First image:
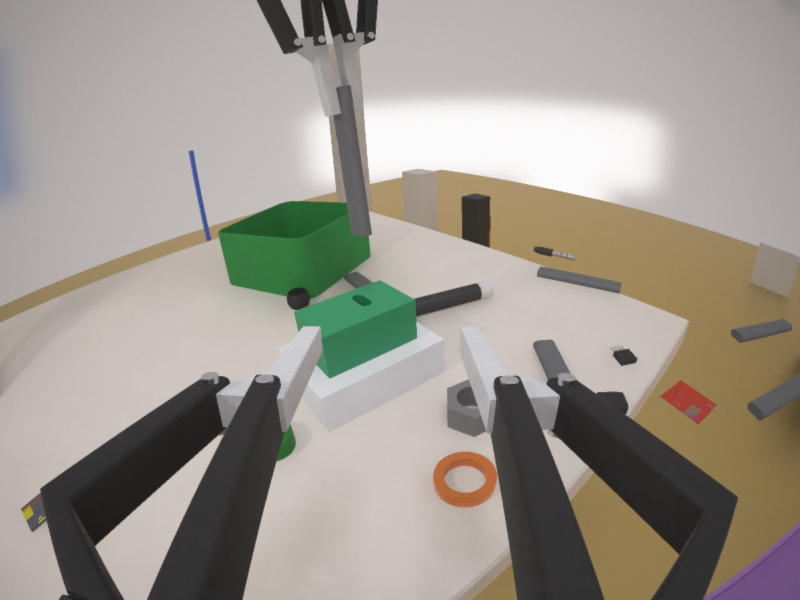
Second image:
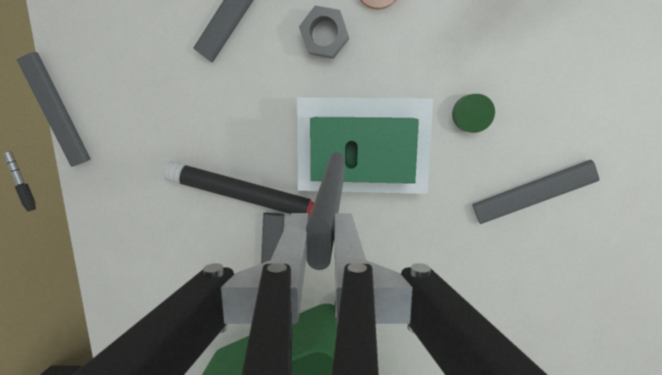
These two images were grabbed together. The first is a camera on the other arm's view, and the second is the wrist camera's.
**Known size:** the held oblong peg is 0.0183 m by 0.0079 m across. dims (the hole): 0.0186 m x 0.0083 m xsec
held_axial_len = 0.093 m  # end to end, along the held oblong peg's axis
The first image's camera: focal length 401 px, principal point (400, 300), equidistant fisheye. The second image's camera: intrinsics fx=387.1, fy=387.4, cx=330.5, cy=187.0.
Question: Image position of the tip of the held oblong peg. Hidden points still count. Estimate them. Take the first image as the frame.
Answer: (361, 233)

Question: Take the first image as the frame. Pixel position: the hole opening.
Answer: (361, 300)

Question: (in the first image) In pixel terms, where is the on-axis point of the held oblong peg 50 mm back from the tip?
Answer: (349, 156)

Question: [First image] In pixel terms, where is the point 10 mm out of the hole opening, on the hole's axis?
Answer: (360, 286)

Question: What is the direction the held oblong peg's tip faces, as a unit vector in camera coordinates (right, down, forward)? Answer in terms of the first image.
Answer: [0.12, 0.91, 0.39]

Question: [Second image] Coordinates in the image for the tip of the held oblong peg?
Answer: (336, 168)

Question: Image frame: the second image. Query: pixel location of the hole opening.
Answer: (351, 154)

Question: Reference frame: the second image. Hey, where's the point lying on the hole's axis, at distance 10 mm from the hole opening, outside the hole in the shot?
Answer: (350, 156)

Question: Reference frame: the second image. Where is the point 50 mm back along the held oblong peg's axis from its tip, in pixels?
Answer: (329, 199)

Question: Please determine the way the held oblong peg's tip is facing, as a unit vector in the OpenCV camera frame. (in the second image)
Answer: [0.08, -0.31, 0.95]

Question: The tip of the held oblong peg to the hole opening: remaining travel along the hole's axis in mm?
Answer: 44.8 mm

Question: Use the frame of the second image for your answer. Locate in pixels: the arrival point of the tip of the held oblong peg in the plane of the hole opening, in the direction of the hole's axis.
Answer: (341, 157)

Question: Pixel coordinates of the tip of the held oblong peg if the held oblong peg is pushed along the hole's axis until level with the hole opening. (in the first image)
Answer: (368, 296)

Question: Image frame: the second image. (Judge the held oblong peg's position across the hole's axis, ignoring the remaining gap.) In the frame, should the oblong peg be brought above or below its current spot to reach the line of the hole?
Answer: Above

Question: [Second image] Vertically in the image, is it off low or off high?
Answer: Low

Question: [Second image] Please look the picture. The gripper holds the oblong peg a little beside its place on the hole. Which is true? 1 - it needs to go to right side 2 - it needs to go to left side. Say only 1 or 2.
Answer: 1

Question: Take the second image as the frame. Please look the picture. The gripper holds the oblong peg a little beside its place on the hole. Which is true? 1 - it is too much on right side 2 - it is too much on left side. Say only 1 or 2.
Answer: 2

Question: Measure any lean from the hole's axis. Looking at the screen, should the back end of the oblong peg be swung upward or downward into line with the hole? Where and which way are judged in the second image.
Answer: upward

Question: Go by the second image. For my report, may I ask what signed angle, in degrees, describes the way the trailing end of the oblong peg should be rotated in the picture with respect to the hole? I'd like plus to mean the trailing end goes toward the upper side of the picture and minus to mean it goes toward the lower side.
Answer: +6°

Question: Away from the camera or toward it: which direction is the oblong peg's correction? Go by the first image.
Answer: Toward the camera.

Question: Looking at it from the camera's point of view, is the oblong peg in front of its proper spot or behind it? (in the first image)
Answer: behind
